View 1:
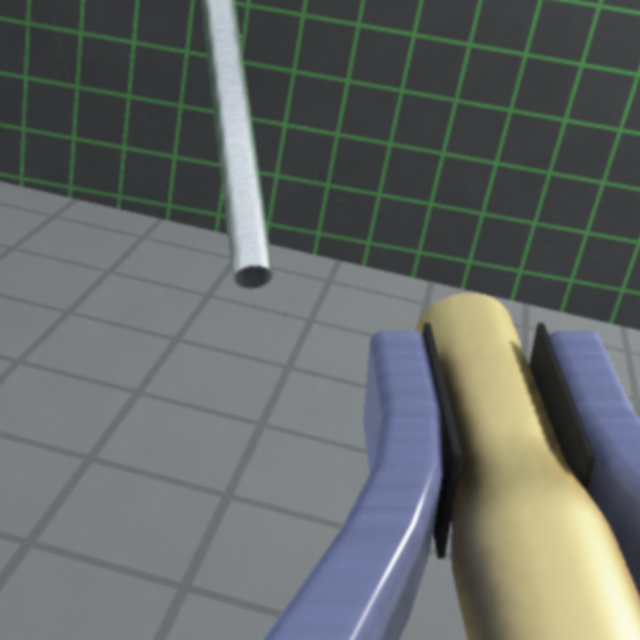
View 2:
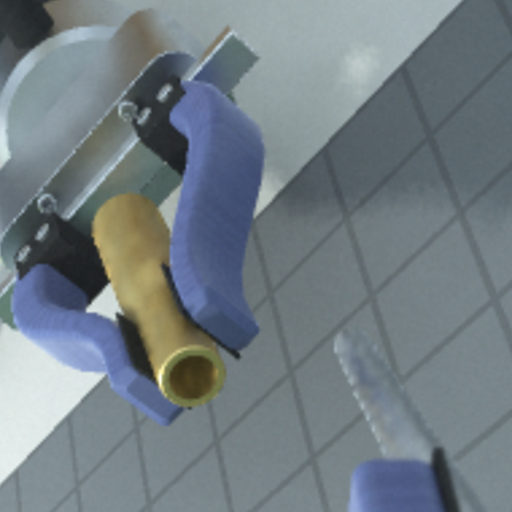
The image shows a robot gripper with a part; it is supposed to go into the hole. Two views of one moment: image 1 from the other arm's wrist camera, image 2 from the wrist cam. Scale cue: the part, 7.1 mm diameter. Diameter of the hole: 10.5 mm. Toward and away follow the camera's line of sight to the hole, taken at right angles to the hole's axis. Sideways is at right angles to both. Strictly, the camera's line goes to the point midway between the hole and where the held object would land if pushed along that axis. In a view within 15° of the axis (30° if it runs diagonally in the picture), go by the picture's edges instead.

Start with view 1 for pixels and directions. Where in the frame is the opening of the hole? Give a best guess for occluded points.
(462,332)

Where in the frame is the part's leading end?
(253,277)

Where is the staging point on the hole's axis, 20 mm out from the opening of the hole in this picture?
(440,261)

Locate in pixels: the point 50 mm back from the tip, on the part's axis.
(227,73)

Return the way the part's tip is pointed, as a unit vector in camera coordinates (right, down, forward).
[0.10, 0.85, -0.51]

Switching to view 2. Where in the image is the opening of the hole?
(193,377)

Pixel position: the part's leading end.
(352,345)

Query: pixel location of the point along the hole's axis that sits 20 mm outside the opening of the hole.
(212,421)

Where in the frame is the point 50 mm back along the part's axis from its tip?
(376,386)

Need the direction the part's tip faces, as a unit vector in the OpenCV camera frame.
[0.09, -0.24, 0.97]

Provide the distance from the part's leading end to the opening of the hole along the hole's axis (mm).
26.7 mm

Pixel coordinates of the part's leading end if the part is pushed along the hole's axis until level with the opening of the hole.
(316,290)

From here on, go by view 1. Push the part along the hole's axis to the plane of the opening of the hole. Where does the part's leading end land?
(256,371)

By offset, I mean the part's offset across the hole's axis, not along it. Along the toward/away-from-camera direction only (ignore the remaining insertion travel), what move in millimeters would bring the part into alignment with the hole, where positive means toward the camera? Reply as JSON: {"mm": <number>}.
{"mm": 0.9}

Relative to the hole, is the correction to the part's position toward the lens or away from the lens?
Toward the lens

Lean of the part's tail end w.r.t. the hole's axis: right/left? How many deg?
left, 1°

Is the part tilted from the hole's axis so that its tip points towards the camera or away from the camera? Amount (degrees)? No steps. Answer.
away, 22°

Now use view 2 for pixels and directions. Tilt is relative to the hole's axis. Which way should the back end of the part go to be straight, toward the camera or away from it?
Away from the camera, by 22°.

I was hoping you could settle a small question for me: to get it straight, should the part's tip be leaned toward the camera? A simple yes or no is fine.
Yes
